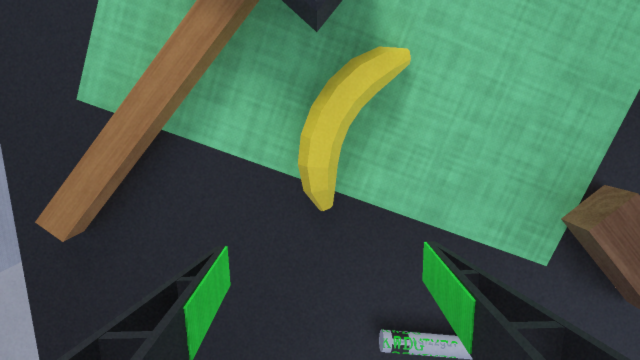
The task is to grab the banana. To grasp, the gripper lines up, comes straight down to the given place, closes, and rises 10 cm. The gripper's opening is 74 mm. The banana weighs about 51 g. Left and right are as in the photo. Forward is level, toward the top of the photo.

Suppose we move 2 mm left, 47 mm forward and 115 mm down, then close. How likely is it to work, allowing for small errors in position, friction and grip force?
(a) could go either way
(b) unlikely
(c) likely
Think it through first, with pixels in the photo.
Open fingertips: (265, 128) and (373, 125)
Their height above the table: 10 mm
Way in: clear.
The fingers overlap it by 15 mm from their tips.
Width at the pads: 36 mm
Once gripped, the pads press on it head-on.
Weight: about 51 g
Center of mass: (339, 121), 9 mm horizontally from the middle of where it's gripped
The pads can hold that.
Answer: c

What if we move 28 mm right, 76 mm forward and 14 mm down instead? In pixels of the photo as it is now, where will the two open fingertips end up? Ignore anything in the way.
(302, 63) and (497, 58)

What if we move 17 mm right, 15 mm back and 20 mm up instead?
(268, 335) and (490, 330)

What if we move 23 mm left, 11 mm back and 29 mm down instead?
(195, 259) and (353, 255)

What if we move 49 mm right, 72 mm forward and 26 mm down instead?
(354, 77) and (532, 73)
